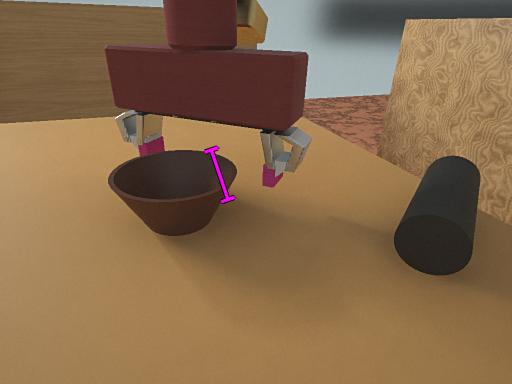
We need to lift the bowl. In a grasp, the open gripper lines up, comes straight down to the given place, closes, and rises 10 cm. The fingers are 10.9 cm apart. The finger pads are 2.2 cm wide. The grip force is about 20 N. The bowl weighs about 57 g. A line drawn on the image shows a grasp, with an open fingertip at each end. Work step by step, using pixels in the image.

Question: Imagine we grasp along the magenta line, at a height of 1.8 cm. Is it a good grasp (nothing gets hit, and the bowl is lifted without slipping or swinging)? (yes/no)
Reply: Open fingertips: (211, 149) and (228, 199)
Way in: a finger hits the bowl at (233, 179).
Answer: no
